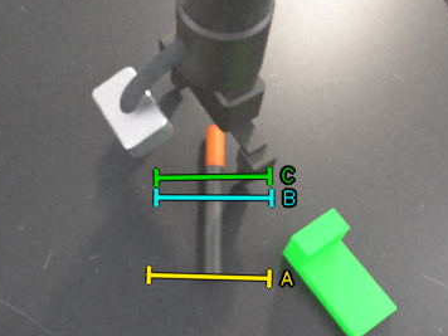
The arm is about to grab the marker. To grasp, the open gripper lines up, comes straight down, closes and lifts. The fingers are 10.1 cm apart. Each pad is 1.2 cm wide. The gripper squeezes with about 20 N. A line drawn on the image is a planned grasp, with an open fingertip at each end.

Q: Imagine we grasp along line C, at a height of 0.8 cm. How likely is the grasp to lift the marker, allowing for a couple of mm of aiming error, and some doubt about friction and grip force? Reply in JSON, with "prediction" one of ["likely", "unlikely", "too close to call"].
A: {"prediction": "likely"}
